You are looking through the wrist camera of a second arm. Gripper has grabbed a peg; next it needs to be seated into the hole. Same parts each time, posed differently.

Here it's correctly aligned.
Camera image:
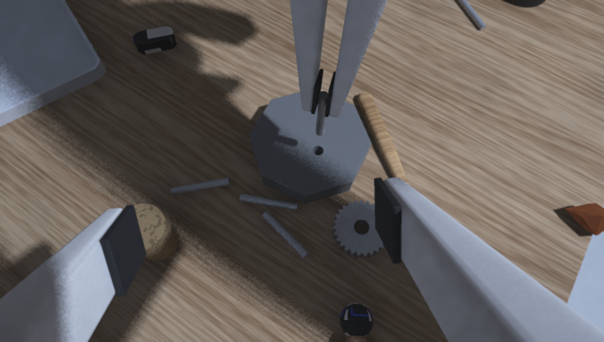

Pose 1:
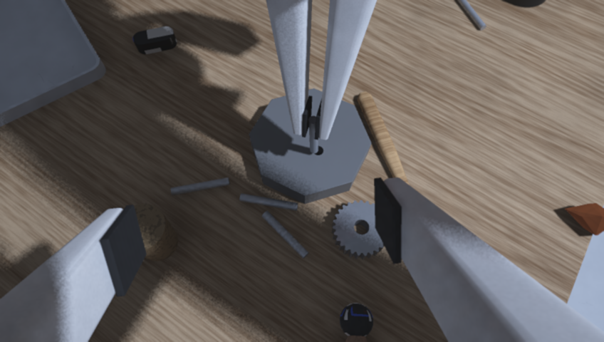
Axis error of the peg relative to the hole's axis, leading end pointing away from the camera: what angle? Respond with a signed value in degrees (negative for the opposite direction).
2
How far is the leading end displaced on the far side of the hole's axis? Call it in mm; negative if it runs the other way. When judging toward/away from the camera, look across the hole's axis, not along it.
-2
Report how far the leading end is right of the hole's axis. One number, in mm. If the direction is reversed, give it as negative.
-3

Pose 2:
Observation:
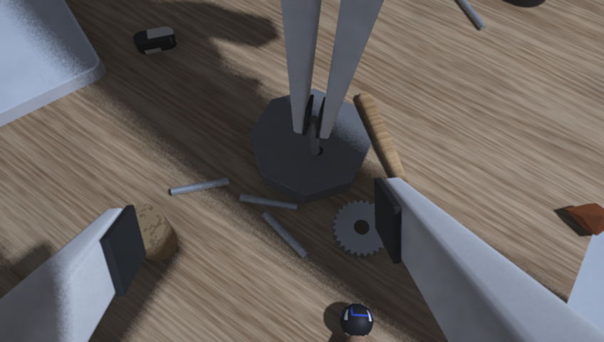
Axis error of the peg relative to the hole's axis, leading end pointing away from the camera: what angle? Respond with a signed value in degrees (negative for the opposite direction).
-1
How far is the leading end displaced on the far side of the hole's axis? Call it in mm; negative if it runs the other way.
-3
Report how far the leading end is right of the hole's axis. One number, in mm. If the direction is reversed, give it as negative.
-2

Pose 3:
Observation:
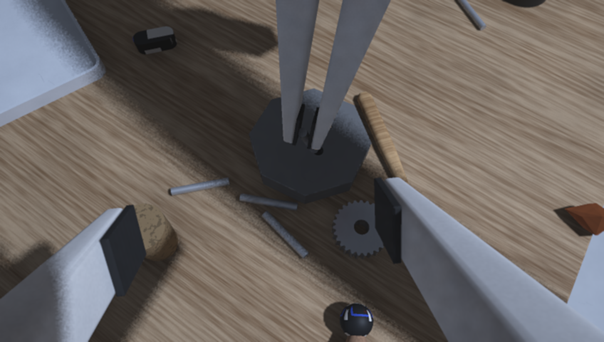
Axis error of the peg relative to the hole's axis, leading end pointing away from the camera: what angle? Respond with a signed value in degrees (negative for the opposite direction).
14
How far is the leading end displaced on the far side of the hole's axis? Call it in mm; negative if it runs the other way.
-3
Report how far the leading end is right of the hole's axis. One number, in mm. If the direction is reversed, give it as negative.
-3

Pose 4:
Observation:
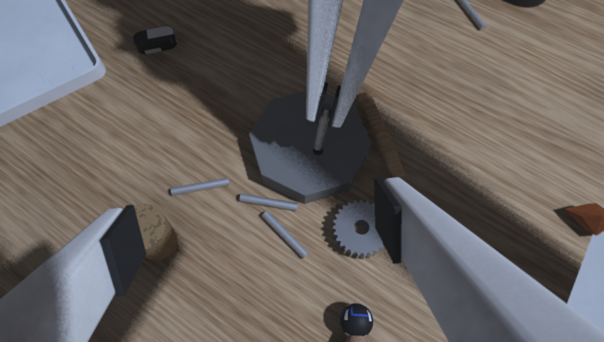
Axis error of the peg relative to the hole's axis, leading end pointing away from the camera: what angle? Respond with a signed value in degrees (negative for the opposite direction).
-9
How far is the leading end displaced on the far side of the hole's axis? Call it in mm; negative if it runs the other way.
-3
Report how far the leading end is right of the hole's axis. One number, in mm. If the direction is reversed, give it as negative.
0

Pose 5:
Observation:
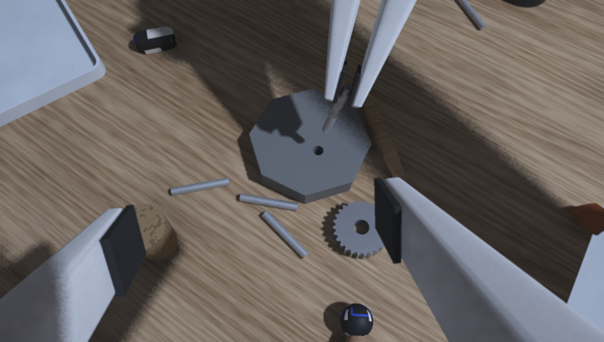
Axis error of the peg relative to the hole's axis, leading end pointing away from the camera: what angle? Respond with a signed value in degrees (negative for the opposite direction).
-10
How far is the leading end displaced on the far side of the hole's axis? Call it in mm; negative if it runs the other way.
3
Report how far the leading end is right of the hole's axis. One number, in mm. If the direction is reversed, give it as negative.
4

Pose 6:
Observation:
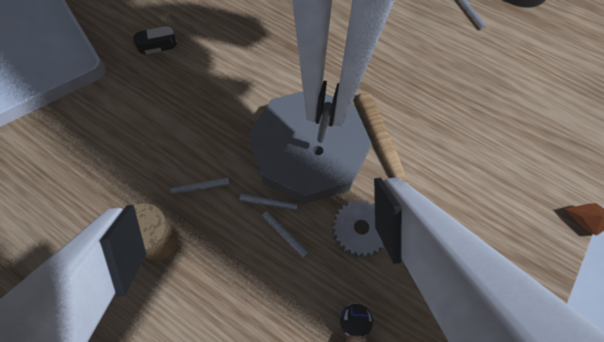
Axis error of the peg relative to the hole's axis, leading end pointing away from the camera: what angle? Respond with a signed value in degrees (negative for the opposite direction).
0
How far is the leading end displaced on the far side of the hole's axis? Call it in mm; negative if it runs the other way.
1
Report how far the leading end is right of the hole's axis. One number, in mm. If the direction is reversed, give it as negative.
1

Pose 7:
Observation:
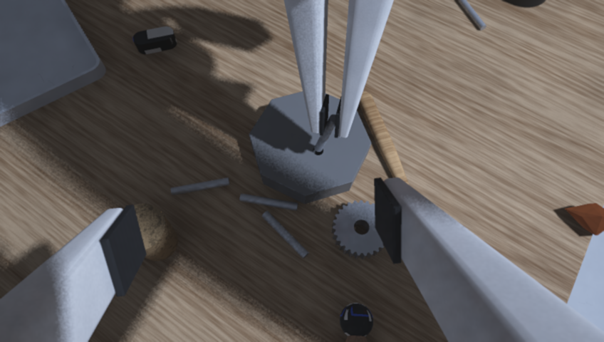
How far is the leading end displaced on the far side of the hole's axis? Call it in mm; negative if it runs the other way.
0
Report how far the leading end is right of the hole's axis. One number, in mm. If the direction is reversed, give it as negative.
0
